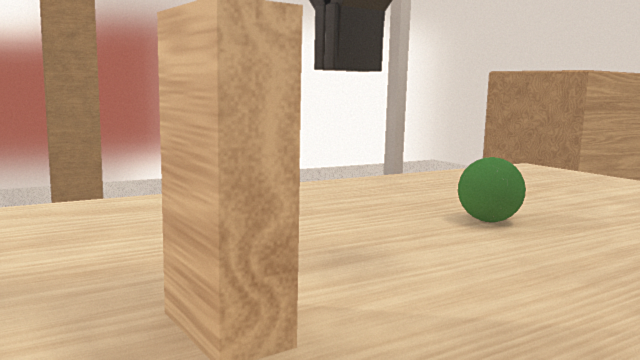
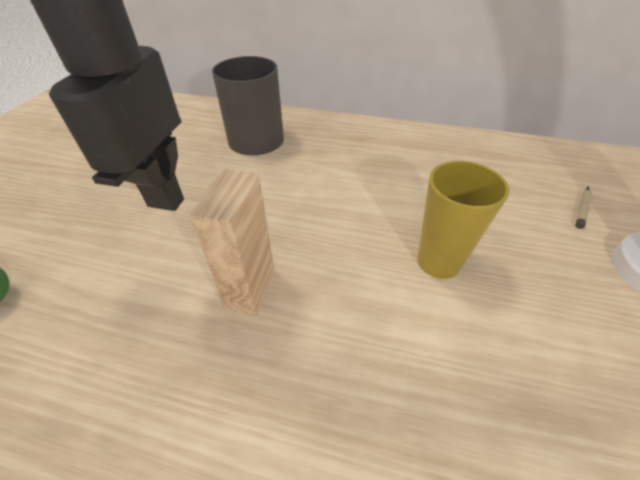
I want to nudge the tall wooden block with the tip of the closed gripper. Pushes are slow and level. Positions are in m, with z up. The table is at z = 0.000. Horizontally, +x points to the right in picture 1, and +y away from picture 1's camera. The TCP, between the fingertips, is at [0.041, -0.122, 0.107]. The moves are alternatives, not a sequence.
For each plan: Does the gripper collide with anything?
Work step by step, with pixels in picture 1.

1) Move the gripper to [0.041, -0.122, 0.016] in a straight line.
Path of the gripper's tip: [348, 71] to [341, 269]
Height above the table: 0.107 m to 0.016 m
Nothing is in the way.
Answer: No

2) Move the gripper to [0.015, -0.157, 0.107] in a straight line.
Path of the gripper's tip: [348, 71] to [284, 67]
Height above the table: 0.107 m to 0.107 m
After 0.031 m, a finger hits the tall wooden block at [277, 9].
Answer: Yes

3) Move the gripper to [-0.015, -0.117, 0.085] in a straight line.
Path of the gripper's tip: [348, 71] to [221, 116]
Height above the table: 0.107 m to 0.085 m
After 0.041 m, a finger hits the tall wooden block at [235, 39].
Answer: Yes
